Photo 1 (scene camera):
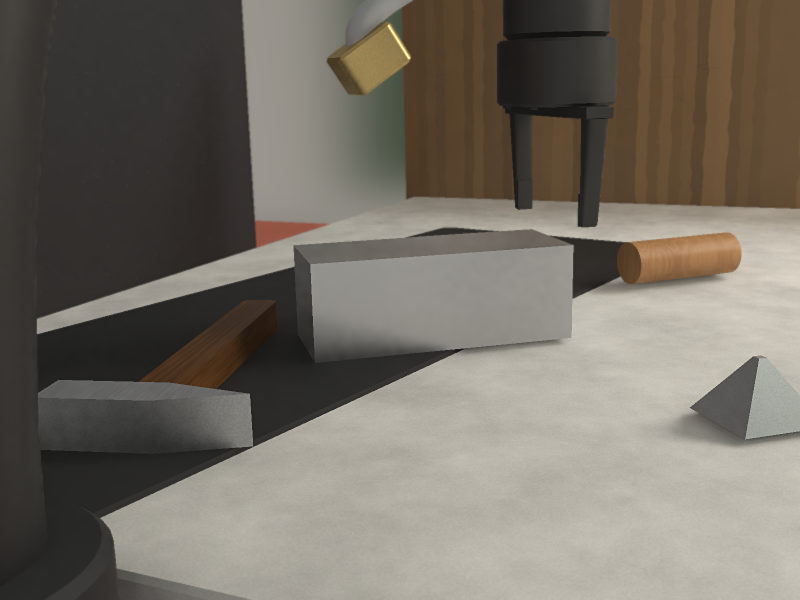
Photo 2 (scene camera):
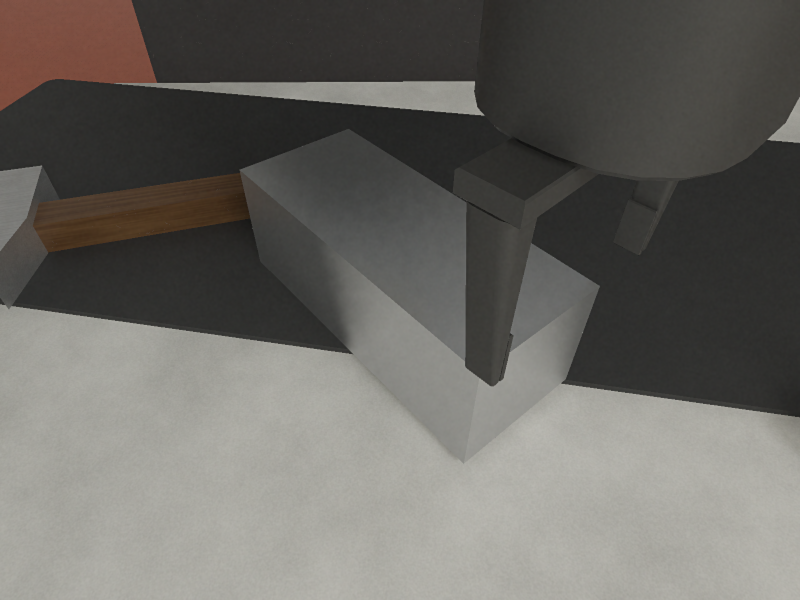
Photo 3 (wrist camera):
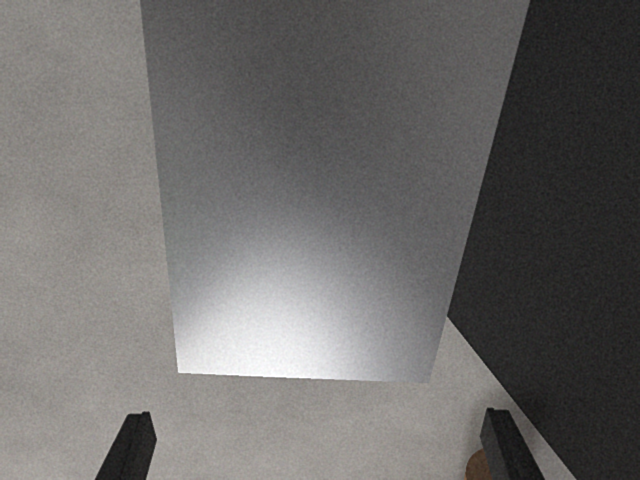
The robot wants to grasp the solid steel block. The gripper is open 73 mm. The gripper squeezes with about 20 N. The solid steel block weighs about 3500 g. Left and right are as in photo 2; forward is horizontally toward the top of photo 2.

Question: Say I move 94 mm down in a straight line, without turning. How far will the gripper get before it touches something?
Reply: About 64 mm
